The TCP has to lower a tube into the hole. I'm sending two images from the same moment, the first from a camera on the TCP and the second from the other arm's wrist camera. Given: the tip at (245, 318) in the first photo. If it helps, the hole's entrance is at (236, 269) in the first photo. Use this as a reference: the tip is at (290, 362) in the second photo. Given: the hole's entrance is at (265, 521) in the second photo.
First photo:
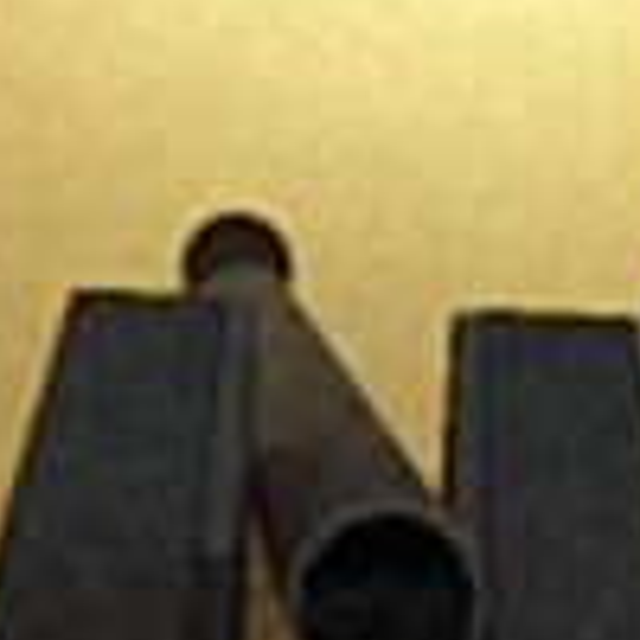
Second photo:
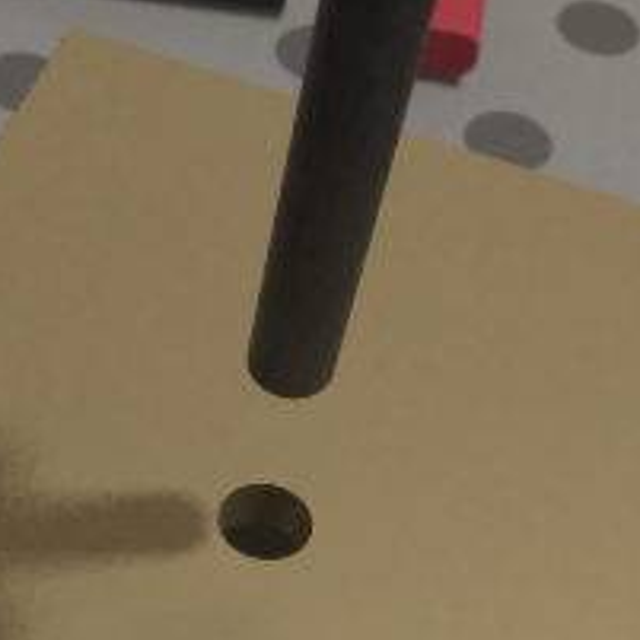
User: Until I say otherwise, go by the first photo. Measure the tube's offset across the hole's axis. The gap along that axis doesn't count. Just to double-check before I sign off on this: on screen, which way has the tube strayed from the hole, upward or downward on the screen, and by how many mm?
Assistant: Downward, 1.3 mm
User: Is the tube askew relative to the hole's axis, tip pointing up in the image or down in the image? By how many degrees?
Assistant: 0 degrees
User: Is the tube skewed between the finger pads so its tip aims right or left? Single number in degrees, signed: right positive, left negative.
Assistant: -6
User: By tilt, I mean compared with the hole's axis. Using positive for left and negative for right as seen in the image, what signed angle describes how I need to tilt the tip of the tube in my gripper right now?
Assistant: -6°
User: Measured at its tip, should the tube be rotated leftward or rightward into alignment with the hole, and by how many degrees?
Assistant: Rightward, 6°
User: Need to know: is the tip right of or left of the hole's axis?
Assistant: right
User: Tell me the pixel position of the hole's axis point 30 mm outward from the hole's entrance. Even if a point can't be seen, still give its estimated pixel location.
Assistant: (217, 304)
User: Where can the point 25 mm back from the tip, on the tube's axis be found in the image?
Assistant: (266, 360)
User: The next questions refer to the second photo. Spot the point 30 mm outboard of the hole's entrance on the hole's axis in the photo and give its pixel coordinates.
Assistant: (303, 333)
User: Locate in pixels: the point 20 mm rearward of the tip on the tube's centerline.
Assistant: (323, 225)
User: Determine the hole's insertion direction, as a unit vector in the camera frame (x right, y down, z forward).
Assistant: [-0.07, 0.57, 0.82]
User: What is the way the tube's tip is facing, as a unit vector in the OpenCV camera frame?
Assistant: [-0.07, 0.48, 0.88]
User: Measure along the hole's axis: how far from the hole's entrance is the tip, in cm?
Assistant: 2.83 cm
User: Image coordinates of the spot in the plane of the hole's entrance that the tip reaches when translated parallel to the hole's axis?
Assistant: (255, 537)
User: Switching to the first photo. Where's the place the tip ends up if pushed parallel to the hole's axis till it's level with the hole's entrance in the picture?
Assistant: (260, 283)
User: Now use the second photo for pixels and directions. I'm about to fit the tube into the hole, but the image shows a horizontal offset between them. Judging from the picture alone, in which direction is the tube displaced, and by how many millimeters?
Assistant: Left, 0.7 mm.
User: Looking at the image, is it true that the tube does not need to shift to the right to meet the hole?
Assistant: No
